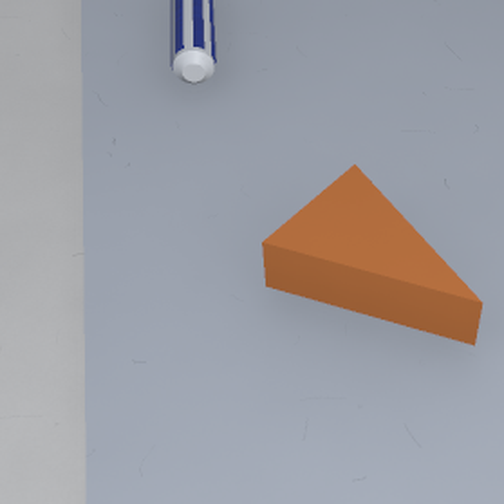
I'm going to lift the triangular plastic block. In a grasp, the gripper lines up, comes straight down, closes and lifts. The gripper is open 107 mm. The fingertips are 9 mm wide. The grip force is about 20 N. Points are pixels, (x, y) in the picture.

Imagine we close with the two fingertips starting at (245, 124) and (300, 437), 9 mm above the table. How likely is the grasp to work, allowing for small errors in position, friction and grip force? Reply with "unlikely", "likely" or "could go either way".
could go either way
